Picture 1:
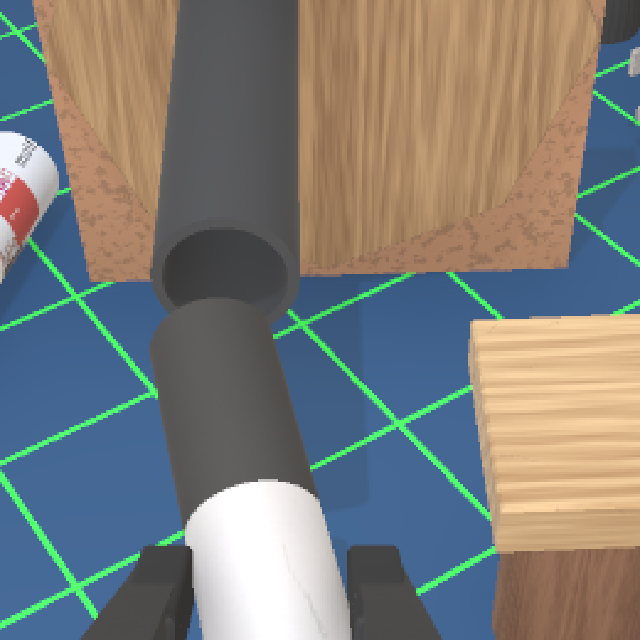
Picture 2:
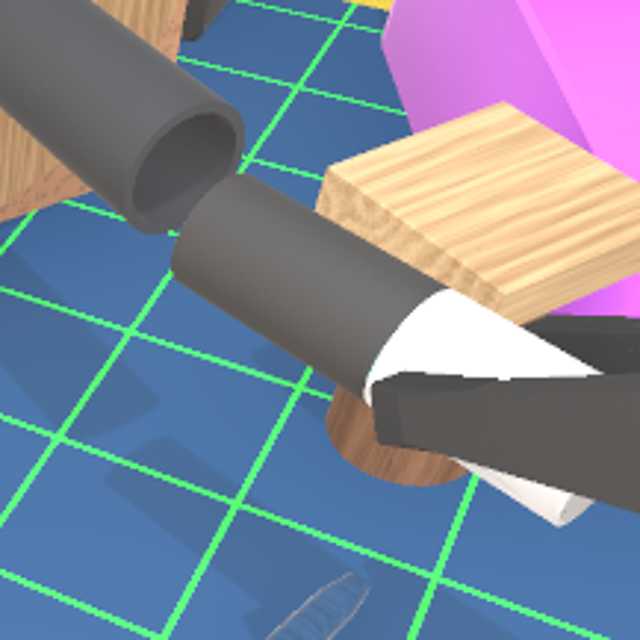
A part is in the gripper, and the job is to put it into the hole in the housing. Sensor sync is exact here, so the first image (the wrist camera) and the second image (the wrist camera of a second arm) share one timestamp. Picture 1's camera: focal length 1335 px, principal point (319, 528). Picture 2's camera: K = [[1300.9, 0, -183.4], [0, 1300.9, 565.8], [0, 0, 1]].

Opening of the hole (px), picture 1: (225, 279)
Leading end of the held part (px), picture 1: (211, 344)
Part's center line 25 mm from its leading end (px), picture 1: (240, 468)
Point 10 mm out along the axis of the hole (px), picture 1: (223, 324)
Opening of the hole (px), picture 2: (184, 170)
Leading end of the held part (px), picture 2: (212, 228)
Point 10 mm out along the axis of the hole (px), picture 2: (224, 203)
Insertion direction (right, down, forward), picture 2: [-0.44, -0.68, 0.59]
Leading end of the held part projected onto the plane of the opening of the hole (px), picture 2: (170, 192)
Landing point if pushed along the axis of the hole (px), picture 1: (213, 296)
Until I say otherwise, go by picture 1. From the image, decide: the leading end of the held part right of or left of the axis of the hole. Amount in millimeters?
2 mm left
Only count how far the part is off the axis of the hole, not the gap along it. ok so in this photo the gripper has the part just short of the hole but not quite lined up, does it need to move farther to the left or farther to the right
farther to the right
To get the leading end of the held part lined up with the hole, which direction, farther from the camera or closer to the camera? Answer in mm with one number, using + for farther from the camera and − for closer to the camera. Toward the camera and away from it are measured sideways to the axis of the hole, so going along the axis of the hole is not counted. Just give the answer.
-4
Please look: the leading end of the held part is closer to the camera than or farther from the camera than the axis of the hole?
Farther
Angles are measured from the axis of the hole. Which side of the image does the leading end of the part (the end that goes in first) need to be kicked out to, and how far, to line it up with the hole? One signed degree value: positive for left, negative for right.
-11°
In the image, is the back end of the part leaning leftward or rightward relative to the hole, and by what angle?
Rightward, 11°
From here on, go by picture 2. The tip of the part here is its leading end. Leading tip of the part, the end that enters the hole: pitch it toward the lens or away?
Away
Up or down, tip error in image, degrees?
Down 8°
